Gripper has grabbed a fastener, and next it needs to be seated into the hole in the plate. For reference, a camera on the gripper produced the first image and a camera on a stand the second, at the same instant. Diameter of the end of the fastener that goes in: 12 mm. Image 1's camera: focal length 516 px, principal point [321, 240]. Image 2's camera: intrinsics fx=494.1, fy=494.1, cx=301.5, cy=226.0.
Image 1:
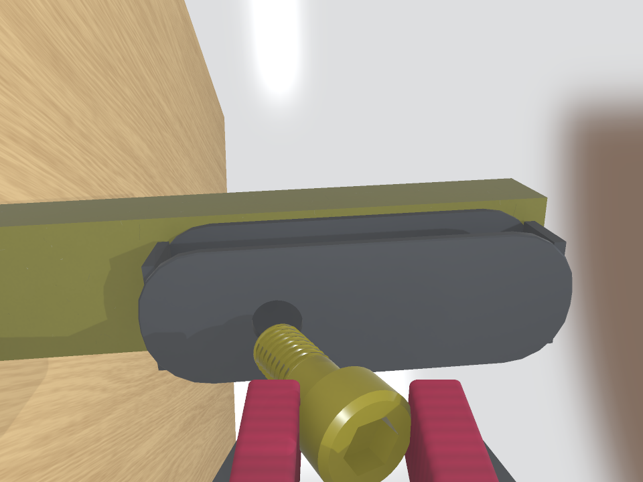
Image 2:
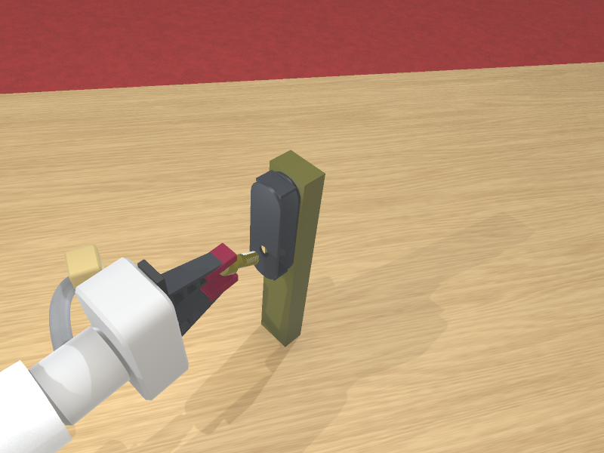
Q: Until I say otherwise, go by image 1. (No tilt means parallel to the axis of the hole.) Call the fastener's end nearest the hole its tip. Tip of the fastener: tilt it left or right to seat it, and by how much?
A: Right by 25°
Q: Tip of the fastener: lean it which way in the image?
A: Right
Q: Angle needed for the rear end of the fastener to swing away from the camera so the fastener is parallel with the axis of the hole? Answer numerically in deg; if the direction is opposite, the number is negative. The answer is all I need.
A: 4
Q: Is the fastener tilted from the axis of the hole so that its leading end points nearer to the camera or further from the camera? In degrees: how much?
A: 4° further
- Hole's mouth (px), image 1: [277, 323]
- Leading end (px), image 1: [277, 347]
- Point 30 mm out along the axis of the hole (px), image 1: [276, 401]
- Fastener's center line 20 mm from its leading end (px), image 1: [320, 392]
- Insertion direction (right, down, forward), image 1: [-0.07, -0.34, 0.94]
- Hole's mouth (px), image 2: [264, 251]
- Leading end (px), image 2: [254, 257]
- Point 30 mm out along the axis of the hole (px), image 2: [237, 269]
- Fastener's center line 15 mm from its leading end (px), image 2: [241, 260]
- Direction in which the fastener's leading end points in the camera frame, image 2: [0.62, -0.10, 0.78]
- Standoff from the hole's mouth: 10.9 mm
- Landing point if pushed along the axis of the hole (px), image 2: [264, 251]
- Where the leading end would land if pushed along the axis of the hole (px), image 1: [277, 323]
